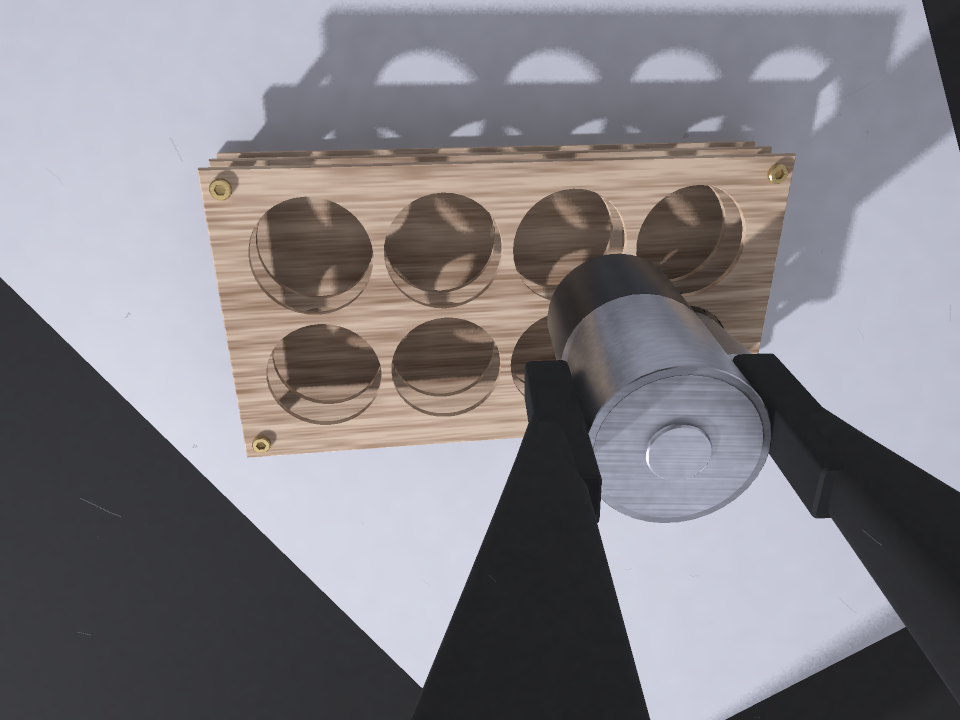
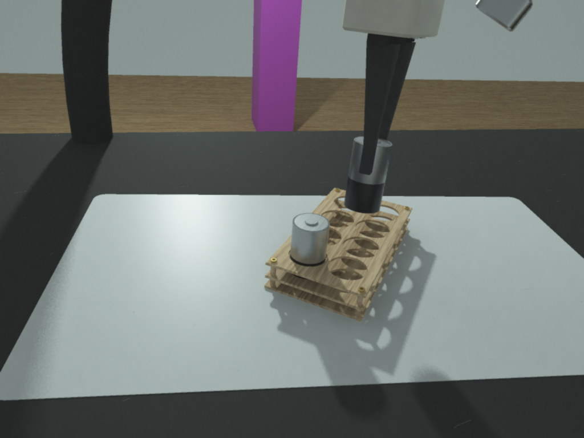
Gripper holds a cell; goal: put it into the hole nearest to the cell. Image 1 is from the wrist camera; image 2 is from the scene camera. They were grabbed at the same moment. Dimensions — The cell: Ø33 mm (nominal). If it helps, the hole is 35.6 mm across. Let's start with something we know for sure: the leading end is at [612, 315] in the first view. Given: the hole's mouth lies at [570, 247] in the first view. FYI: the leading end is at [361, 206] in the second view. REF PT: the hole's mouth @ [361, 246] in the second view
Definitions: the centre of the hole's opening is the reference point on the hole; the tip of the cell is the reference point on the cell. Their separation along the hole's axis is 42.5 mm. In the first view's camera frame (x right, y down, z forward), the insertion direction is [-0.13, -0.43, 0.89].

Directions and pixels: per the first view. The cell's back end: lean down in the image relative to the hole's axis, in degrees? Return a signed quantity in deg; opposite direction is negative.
1
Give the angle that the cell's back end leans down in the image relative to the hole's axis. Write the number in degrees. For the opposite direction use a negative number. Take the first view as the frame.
1
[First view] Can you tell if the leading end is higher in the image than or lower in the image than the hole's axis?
lower
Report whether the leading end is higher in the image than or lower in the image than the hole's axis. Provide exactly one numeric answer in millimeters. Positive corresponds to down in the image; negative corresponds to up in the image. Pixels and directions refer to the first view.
5.5
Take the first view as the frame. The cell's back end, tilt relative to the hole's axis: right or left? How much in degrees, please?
left, 7°
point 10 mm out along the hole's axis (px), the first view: [579, 257]
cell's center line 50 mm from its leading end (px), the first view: [661, 417]
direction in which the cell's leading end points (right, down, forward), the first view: [-0.02, -0.44, 0.90]
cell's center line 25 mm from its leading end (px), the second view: [366, 180]
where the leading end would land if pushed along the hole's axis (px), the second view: [355, 245]
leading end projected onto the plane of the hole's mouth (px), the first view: [570, 264]
